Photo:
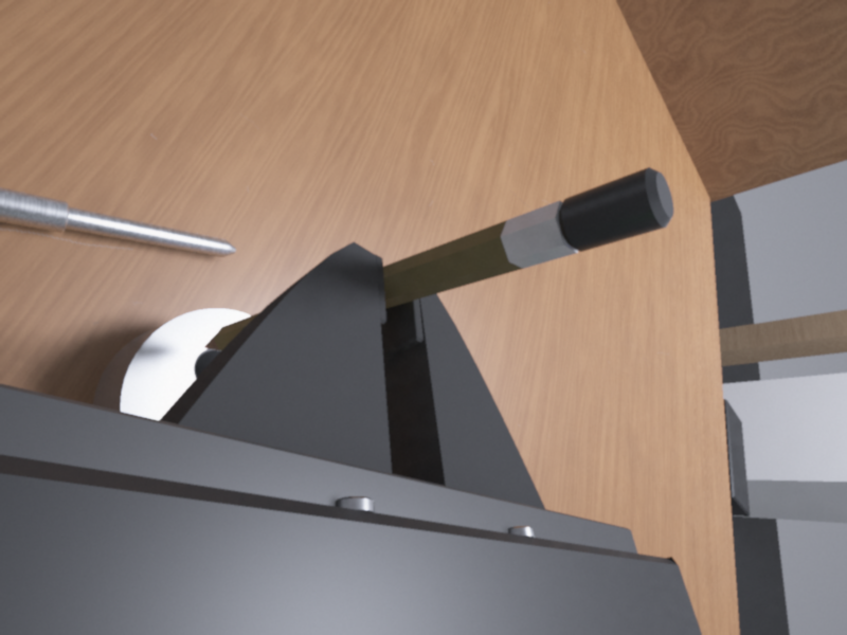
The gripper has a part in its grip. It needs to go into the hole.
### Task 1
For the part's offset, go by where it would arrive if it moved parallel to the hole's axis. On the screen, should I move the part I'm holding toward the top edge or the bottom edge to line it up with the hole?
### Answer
bottom
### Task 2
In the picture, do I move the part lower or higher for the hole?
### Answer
Move it lower in the picture.
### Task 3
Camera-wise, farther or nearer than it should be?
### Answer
Nearer
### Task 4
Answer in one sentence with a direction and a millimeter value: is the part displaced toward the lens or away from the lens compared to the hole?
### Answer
It is displaced 4.4 mm toward the lens.
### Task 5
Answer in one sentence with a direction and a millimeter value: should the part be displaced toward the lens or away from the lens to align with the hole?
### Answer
It should be displaced 4.4 mm away from the lens.
